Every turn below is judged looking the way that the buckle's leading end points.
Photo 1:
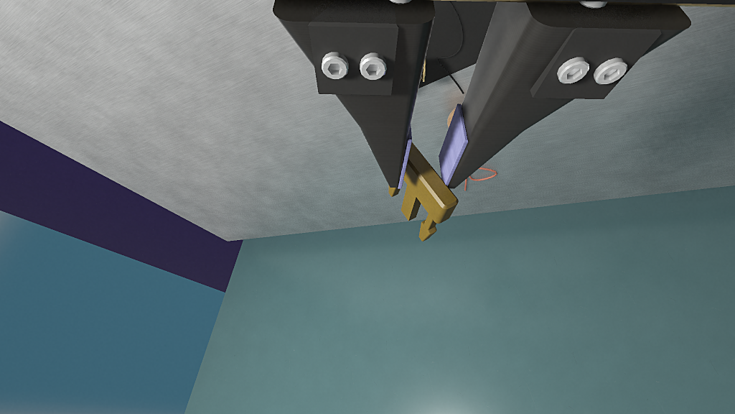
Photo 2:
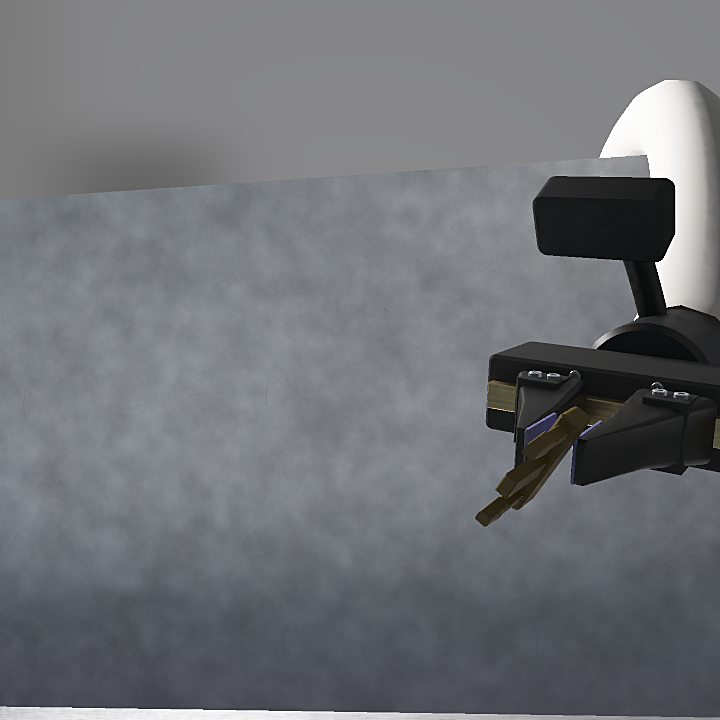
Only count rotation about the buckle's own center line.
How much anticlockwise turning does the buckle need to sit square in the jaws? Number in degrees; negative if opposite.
-30
